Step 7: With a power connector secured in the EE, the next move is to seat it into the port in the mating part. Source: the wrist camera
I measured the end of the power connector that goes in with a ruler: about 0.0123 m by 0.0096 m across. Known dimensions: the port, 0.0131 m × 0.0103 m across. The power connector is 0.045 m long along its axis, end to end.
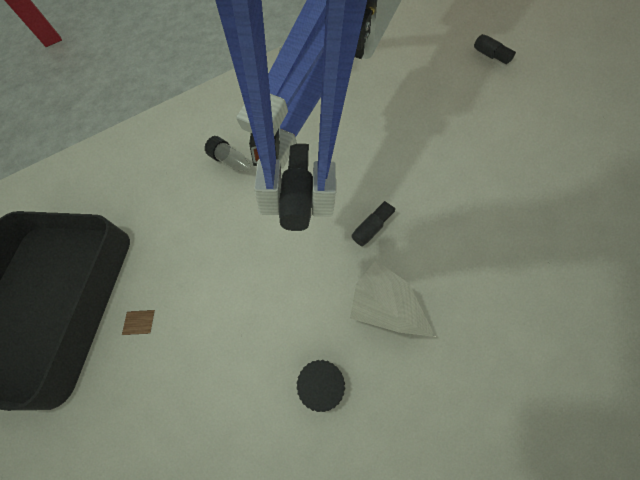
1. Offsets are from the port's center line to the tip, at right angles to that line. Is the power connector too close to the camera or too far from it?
Too close
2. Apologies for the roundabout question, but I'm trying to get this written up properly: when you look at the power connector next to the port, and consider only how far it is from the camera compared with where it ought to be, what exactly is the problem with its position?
It's too close to the camera
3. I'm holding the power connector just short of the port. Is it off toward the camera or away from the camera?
It's off toward the camera.
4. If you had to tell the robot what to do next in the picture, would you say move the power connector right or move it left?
I'd say move it left.
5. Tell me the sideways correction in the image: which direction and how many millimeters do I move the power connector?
Left, 18.5 mm
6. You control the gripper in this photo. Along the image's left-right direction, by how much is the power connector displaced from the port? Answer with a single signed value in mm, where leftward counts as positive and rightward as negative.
-18.5 mm
